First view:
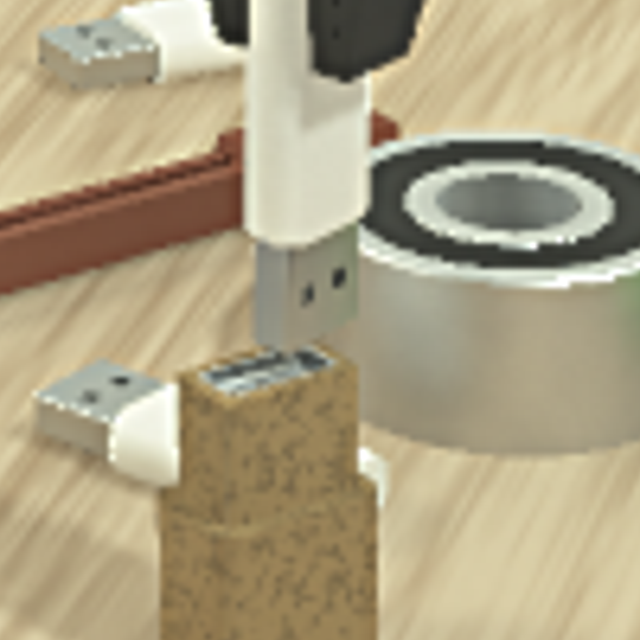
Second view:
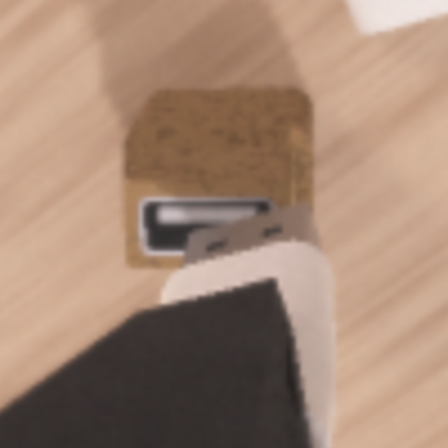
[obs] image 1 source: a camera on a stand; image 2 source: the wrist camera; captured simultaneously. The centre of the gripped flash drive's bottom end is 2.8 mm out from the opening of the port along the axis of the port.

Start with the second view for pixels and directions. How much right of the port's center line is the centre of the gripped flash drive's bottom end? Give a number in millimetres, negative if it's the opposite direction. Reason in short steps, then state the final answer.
Tip at [254, 237], port at [207, 226]
Gap along the axis ≈ 2.8 mm
Pushed straight in, it lands at [256, 226]
Its miss has a component of 47.9 px right
Scale that way ≈ 10.15 px/mm
Offset = 47.9 / 10.15 = 4.7 mm
So: 4.7

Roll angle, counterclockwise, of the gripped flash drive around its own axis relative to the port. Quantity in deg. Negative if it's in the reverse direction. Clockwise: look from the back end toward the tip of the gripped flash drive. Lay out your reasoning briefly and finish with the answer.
Across its tip, its midline runs from [195, 252] to [314, 221]
Matched to the port, that would run from [192, 236] to [317, 236]
So it's rolled about 16° counterclockwise
So: 16
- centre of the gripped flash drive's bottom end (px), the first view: [305, 331]
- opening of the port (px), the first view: [267, 369]
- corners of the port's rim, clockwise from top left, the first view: [202, 375], [302, 345], [332, 363], [232, 394]
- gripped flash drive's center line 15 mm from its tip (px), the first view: [307, 192]
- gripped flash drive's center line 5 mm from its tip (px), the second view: [251, 257]
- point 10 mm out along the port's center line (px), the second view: [197, 264]
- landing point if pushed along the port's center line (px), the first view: [305, 358]

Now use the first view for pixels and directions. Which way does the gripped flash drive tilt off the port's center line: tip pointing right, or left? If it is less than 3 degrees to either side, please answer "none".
none
